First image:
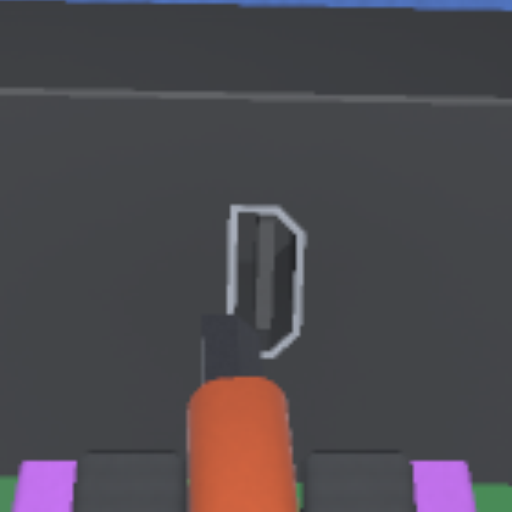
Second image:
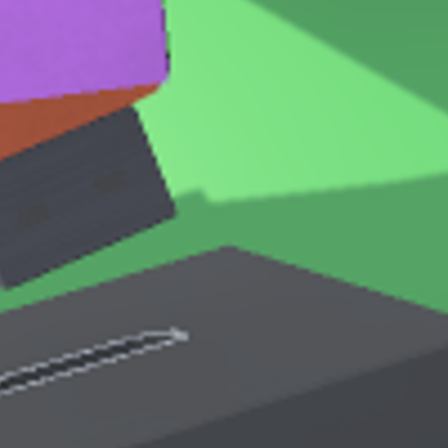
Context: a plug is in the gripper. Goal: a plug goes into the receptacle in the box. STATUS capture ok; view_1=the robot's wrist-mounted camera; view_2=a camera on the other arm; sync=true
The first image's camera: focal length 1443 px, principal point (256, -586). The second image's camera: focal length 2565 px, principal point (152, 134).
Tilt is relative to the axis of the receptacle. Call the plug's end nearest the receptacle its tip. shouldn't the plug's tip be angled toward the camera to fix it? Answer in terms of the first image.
yes
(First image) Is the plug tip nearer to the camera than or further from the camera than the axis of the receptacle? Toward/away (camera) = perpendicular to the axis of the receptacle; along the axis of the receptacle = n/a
further
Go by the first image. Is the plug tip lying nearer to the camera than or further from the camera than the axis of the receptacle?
further
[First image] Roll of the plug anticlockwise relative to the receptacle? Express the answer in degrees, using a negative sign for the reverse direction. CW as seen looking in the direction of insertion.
2
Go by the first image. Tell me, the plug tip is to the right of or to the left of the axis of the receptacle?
left
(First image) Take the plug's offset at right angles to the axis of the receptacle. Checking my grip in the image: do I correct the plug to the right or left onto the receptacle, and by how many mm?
Right, 2.7 mm
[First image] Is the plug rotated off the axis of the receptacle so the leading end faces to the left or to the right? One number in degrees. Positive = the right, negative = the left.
-4
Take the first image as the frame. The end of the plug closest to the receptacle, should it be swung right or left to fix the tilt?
It should be swung right.
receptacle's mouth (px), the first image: (265, 283)
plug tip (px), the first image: (230, 391)
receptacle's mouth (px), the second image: (80, 361)
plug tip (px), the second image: (85, 252)
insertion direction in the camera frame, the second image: [0.24, 0.96, 0.12]
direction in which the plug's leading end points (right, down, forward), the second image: [0.37, 0.92, 0.09]
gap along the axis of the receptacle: 8.2 mm
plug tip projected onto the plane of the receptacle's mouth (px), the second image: (113, 359)
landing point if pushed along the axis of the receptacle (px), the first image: (232, 300)
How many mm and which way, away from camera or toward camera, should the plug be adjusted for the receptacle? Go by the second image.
2.2 mm away from the camera.
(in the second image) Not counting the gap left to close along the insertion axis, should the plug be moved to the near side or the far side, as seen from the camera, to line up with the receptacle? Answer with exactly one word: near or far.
far
